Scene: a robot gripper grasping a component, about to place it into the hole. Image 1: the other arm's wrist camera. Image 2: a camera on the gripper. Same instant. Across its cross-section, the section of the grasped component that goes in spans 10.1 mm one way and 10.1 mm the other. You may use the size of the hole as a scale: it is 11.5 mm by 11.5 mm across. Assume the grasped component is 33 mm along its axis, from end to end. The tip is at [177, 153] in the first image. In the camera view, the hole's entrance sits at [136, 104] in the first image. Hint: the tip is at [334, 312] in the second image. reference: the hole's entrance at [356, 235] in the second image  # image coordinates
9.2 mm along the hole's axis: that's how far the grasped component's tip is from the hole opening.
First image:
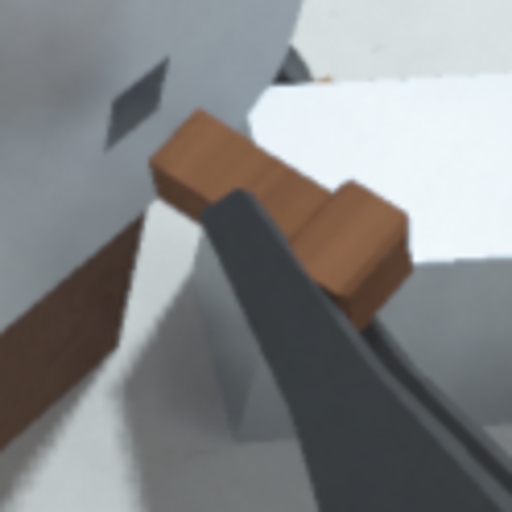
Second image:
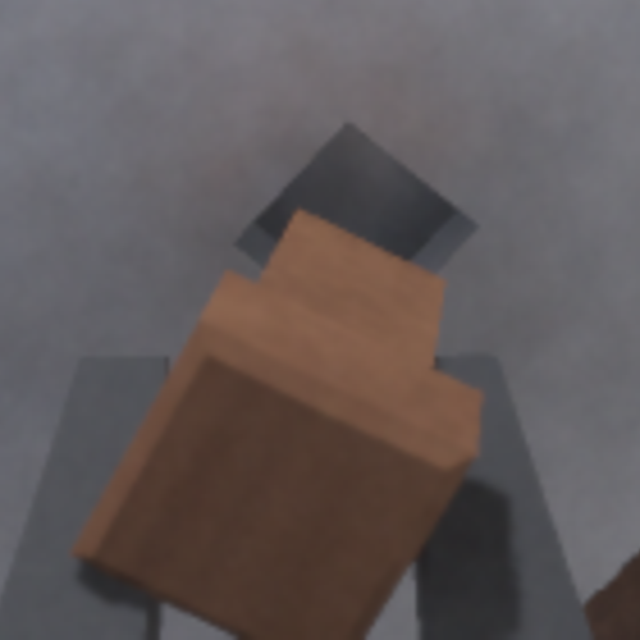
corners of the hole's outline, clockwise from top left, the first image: [113, 99], [169, 54], [158, 109], [103, 154]
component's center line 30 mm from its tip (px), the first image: [364, 273]
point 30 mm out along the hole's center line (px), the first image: [314, 234]
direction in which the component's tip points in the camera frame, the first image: [-0.69, -0.50, 0.52]
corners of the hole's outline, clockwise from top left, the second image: [348, 120], [480, 226], [364, 347], [232, 243]
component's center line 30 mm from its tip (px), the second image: [273, 496]
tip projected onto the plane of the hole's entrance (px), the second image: [335, 262]
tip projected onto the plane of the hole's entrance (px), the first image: [124, 115]
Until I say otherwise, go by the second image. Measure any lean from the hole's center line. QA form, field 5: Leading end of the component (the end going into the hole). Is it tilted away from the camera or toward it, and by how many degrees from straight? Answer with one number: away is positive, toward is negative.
4°
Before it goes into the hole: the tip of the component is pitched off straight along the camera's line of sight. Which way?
Away from the lens
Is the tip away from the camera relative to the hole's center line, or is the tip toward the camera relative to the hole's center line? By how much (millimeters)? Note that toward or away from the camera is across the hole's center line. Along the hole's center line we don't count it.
away, 1.9 mm
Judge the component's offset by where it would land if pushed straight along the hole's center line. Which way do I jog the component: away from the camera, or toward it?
toward
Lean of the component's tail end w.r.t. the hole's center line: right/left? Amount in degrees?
left, 5 degrees
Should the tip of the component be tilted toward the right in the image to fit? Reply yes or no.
no
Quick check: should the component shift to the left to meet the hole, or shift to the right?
It should shift to the right.
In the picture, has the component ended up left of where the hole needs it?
Yes
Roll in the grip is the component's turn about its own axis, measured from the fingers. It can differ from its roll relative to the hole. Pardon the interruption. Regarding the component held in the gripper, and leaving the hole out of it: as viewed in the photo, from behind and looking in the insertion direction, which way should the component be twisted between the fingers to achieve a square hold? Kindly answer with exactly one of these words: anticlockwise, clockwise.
anticlockwise
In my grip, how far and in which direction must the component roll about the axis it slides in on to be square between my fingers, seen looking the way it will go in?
27° counterclockwise
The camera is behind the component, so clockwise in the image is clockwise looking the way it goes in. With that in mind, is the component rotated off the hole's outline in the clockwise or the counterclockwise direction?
It's rotated off in the counterclockwise direction.
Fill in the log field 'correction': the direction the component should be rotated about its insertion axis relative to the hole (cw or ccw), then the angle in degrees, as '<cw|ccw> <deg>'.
cw 15
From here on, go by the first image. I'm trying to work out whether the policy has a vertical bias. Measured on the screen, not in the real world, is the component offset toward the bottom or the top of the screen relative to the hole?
Bottom
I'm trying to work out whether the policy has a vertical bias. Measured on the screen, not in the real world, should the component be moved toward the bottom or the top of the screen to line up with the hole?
Top
